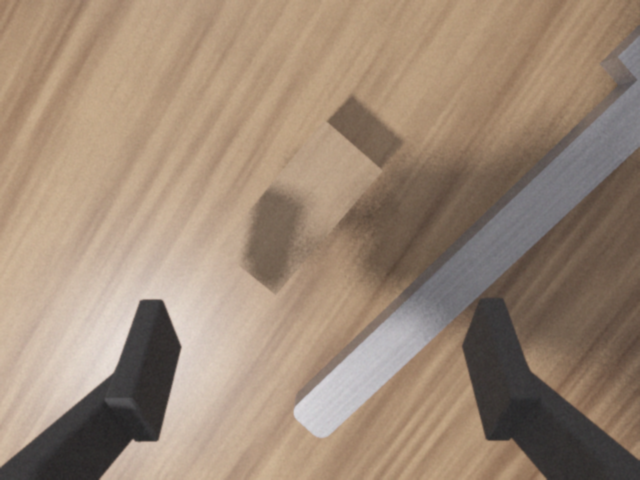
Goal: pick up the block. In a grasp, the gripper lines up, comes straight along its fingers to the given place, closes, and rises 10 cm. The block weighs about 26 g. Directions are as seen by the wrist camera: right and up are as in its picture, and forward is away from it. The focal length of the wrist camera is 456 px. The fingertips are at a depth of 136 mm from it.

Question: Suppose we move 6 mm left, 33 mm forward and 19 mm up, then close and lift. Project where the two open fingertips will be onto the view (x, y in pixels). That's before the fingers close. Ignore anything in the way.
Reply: (186, 256) and (424, 255)

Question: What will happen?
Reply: The fingers miss it, and close on air.
